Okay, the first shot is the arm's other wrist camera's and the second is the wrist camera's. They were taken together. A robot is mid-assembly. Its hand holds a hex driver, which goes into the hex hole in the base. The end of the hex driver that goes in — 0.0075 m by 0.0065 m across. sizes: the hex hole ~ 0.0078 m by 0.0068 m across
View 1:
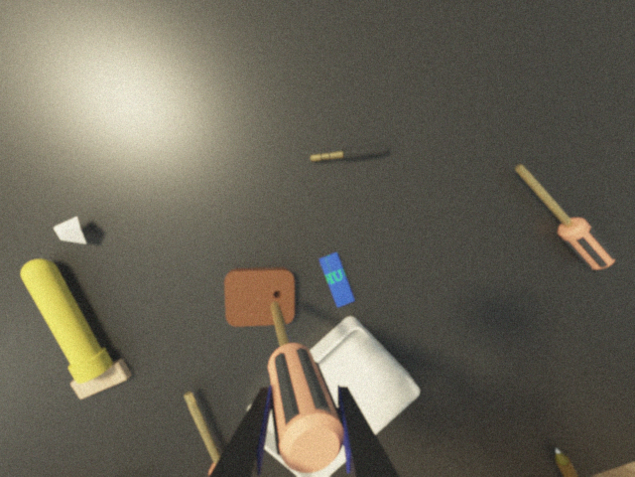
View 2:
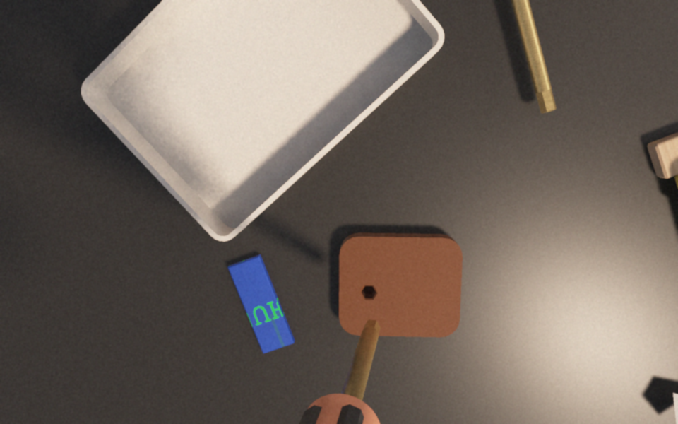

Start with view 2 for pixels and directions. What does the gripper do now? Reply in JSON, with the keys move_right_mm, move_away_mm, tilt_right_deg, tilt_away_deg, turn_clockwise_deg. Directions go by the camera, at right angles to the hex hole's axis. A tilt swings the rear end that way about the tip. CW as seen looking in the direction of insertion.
{"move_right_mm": -1.1, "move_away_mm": -4.5, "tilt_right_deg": 7, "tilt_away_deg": 0, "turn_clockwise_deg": 0}

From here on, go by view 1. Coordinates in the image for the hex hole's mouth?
[277, 294]

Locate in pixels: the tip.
[275, 305]

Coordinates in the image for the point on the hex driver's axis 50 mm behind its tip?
[282, 333]

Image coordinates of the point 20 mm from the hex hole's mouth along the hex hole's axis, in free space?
[277, 302]

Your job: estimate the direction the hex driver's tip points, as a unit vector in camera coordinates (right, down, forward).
[-0.24, -0.15, 0.96]

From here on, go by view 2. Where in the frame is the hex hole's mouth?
[368, 292]

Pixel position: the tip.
[372, 326]

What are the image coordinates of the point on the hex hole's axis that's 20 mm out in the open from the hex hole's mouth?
[369, 305]

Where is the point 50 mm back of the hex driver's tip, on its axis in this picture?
[357, 376]

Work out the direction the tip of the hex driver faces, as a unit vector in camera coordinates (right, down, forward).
[0.17, -0.15, 0.97]

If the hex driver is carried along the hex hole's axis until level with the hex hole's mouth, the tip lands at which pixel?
[371, 300]

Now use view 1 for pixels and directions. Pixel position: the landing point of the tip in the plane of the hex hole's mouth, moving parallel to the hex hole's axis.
[275, 290]
